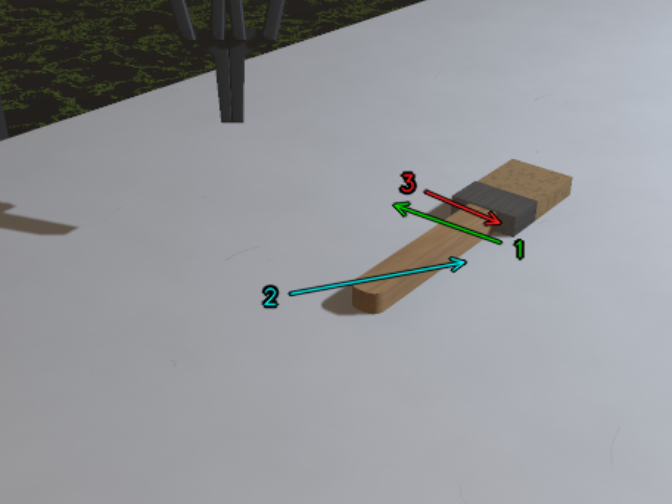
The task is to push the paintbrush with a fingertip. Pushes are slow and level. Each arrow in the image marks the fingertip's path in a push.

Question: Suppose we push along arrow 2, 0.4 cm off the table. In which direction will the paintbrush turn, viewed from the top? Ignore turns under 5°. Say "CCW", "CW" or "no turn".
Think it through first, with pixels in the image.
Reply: The push goes from [290, 293] to [463, 262].
In the image, it goes mostly right.
The center of mass is at [478, 219].
The push's line passes below the center of mass.
Pushing right, below the center of mass, turns it counterclockwise.
Answer: CCW
